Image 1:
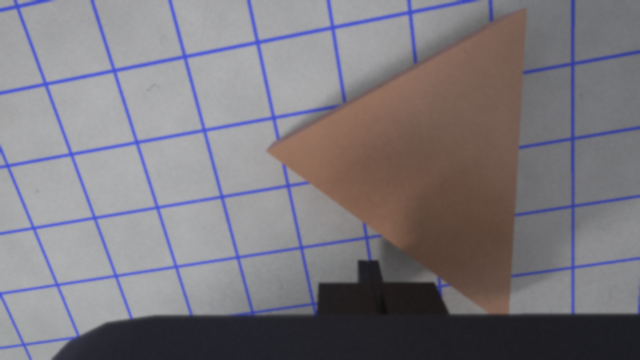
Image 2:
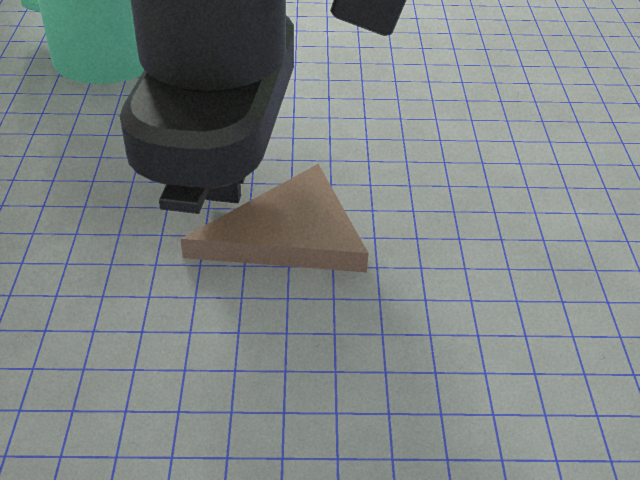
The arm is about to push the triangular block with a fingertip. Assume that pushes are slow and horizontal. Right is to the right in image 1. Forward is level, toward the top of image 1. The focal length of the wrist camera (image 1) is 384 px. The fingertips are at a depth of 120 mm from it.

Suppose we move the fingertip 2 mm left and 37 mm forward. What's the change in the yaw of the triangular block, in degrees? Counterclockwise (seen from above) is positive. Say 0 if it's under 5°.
-25
